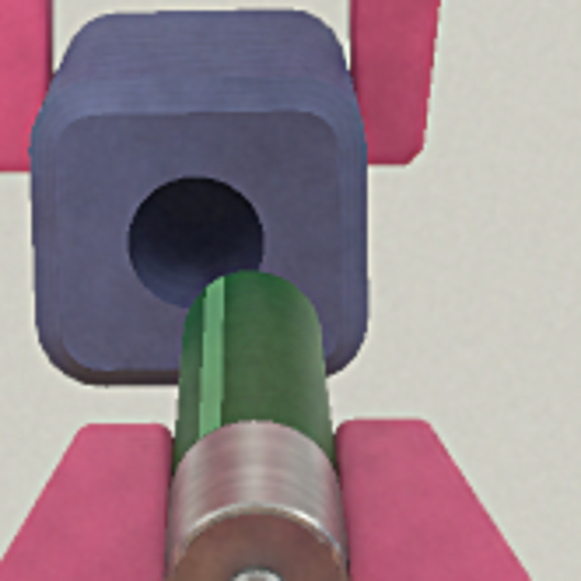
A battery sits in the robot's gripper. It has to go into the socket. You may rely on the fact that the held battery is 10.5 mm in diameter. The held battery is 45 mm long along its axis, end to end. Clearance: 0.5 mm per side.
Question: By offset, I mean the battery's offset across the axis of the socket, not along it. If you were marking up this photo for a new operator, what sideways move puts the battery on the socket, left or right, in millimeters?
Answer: Left, 4.6 mm
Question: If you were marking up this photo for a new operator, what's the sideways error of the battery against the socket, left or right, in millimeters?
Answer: Right, 4.6 mm
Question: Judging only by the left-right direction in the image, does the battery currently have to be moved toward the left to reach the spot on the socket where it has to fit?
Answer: Yes
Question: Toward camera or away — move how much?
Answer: 2.7 mm toward the camera.
